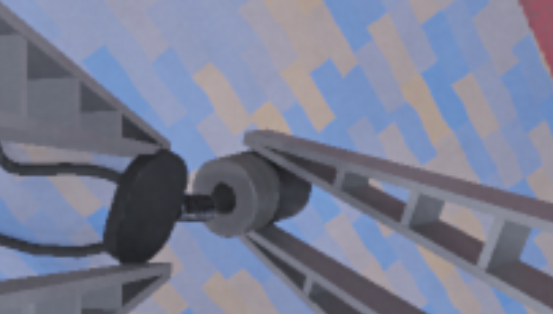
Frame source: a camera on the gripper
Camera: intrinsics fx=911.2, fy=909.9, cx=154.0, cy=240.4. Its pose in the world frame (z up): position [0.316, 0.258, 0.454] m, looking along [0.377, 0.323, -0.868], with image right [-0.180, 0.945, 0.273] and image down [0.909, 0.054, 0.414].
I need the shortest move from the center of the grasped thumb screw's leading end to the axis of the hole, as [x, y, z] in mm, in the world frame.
[1.3, -1.8, -3.0]
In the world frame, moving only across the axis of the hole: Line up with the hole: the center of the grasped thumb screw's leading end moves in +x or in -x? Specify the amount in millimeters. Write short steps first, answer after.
Move down in the image ≈ -0.9 mm, along [0.82, 0.33, 0.46]
Move away from the camera ≈ 3.6 mm, along [0.56, -0.42, -0.71]
x: -0.9 × 0.82 + 3.6 × 0.56 = 1.3 mm
Answer: 1.3 mm +x
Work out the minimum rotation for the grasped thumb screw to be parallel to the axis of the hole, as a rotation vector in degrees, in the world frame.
[-2, 6, 9]
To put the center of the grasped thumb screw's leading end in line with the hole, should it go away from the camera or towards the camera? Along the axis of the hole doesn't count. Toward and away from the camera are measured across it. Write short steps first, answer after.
Tip at (205, 208), hole at (222, 198)
Gap along the axis ≈ 10.6 mm
Pushed straight in, it lands at (235, 198)
Its miss has a component of 12.7 px towards the camera
Scale that way ≈ 3.5 px/mm
Offset = 12.7 / 3.5 = 3.6 mm
Answer: away
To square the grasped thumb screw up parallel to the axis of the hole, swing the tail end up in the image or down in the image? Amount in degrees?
10 degrees down
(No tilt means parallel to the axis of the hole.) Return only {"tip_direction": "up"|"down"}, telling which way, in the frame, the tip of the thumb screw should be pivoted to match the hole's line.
{"tip_direction": "up"}
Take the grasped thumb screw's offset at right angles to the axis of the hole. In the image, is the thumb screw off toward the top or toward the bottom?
Bottom
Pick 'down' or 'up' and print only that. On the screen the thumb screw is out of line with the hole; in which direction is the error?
down
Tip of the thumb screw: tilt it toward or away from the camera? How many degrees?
Toward, 5°
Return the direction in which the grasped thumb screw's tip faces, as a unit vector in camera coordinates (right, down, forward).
[0.64, -0.03, 0.76]
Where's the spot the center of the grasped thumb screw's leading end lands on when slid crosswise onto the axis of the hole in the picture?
(192, 207)
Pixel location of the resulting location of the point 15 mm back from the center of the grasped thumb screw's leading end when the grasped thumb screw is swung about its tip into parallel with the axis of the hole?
(159, 222)
